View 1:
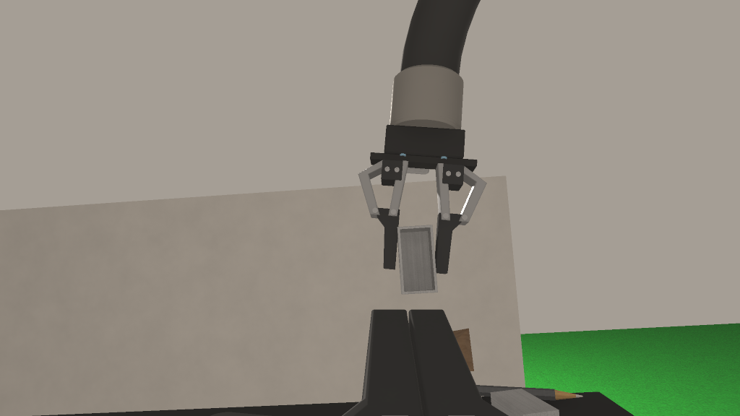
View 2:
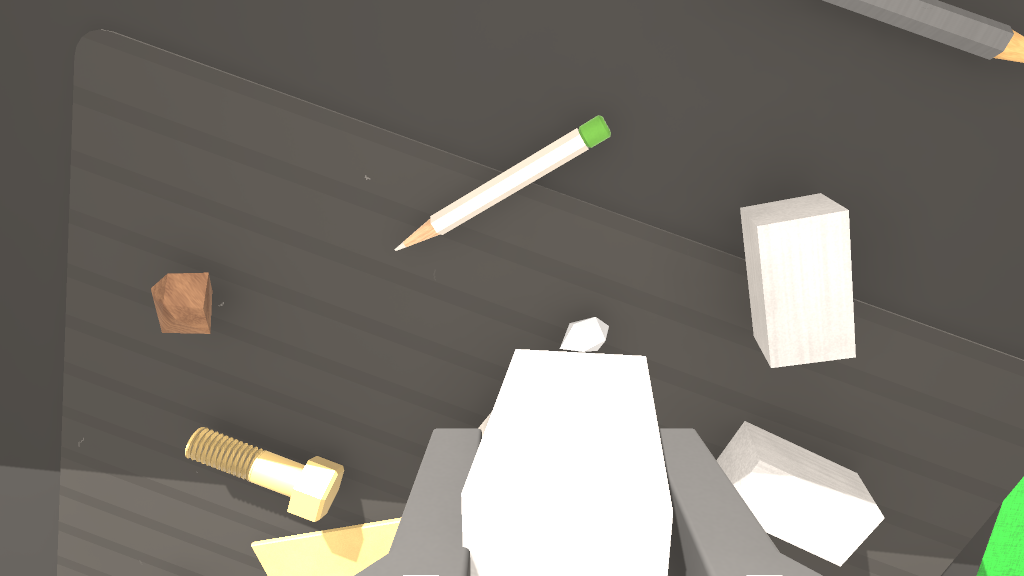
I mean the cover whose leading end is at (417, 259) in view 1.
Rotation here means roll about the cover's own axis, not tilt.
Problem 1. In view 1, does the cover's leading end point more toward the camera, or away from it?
toward

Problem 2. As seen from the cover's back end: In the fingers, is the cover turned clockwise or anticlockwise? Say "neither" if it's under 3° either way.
clockwise
